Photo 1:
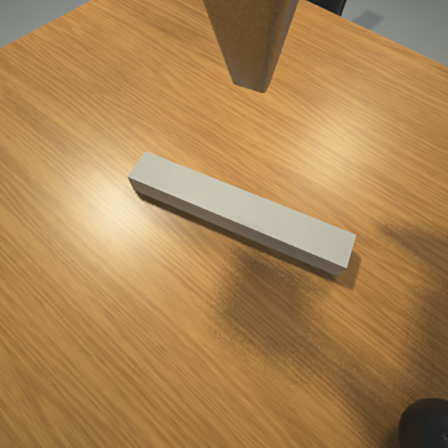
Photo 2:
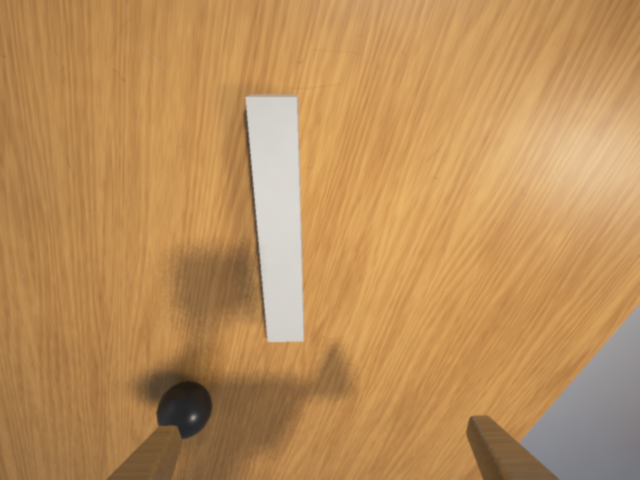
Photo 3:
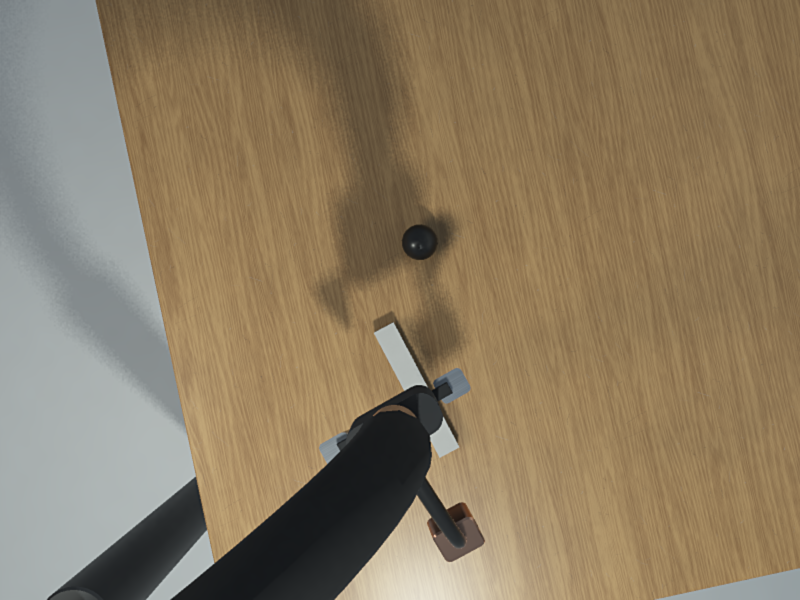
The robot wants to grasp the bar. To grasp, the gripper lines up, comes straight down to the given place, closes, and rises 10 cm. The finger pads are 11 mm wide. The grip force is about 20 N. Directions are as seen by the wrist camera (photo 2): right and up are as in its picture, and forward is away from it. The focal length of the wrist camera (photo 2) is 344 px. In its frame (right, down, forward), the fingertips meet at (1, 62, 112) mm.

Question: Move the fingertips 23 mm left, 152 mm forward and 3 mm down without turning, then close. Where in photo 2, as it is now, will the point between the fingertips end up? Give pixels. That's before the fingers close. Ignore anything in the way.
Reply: (291, 324)

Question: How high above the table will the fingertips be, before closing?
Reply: 7 mm

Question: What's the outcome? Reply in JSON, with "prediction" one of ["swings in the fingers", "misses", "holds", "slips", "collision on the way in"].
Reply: {"prediction": "holds"}

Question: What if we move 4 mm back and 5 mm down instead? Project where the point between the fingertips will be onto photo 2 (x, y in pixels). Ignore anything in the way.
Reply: (324, 451)

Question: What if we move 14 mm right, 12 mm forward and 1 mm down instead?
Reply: (362, 414)

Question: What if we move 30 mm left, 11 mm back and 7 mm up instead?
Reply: (223, 426)
